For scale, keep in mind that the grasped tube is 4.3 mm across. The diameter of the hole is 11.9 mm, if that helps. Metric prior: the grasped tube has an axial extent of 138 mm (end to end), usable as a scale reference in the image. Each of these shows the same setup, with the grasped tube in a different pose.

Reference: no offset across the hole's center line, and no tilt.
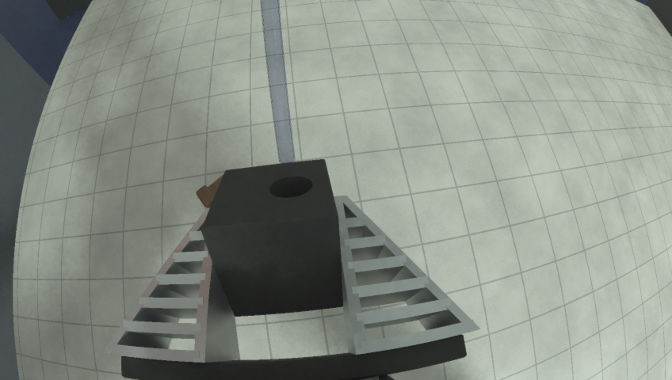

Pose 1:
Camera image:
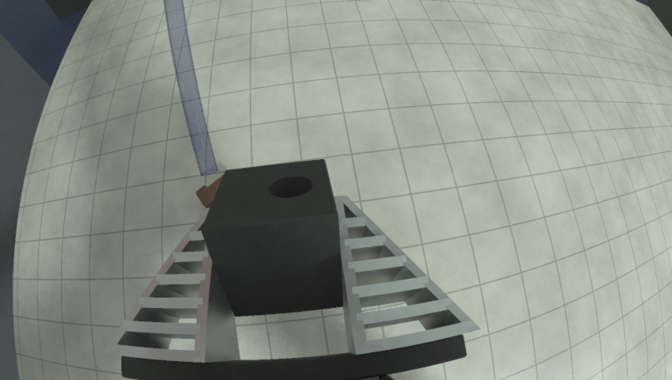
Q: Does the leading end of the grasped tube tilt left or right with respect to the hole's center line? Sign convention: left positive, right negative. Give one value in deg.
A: -2.9
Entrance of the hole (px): (290, 186)
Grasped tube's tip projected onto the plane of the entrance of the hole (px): (221, 216)

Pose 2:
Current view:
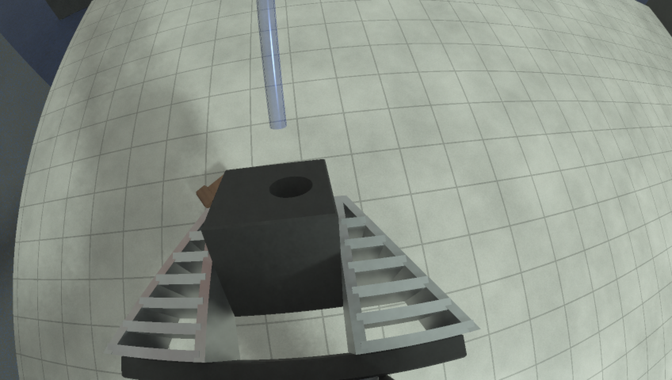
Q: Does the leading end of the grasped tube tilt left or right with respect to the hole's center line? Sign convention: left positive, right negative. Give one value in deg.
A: +0.3
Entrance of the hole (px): (290, 186)
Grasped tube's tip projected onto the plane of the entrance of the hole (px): (286, 185)

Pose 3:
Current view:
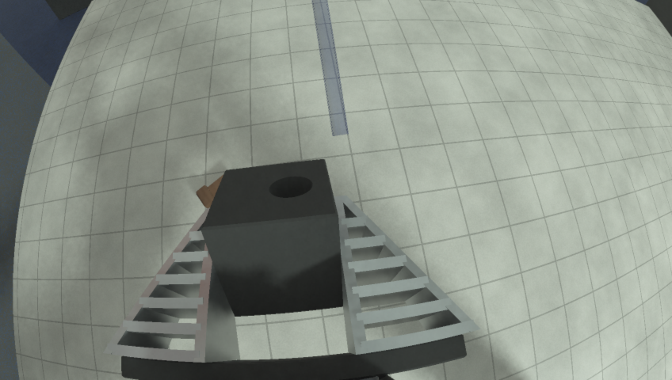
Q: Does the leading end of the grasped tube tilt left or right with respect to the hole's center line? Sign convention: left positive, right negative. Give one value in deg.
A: -3.6
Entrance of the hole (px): (290, 186)
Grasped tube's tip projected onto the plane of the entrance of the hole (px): (342, 177)
